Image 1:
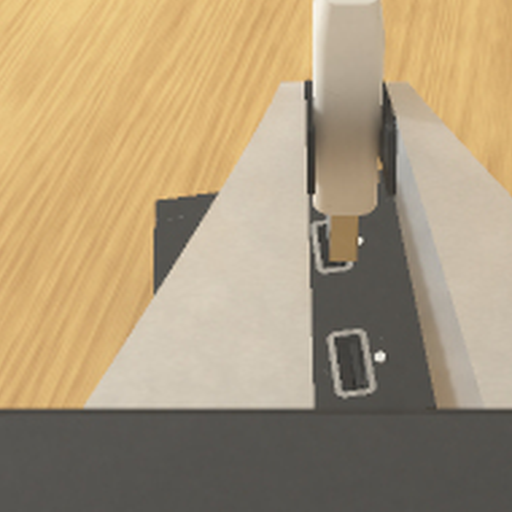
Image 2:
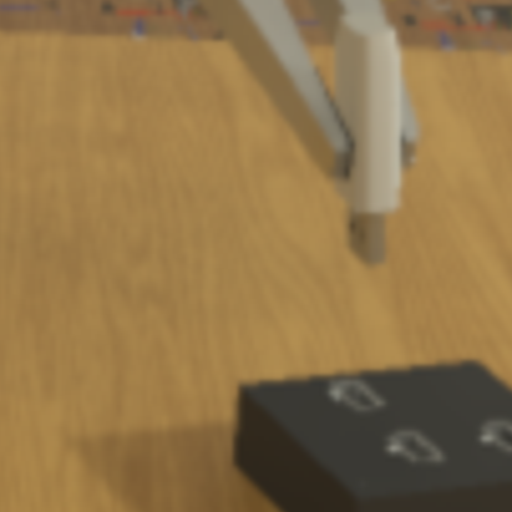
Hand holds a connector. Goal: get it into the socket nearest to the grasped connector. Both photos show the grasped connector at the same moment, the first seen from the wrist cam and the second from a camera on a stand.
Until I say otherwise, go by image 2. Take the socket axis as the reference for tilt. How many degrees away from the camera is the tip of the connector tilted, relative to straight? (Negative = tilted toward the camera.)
2°
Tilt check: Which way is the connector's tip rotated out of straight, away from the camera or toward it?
The tip is rotated 2° away from the camera.
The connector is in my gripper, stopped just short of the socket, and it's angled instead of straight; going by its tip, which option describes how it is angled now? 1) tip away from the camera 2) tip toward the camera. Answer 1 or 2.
1
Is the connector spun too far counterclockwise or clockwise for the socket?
Clockwise
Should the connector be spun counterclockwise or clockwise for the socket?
Counterclockwise
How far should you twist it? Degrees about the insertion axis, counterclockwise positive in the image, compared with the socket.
+5
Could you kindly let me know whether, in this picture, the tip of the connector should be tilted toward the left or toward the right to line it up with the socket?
The tip should be tilted toward the left.
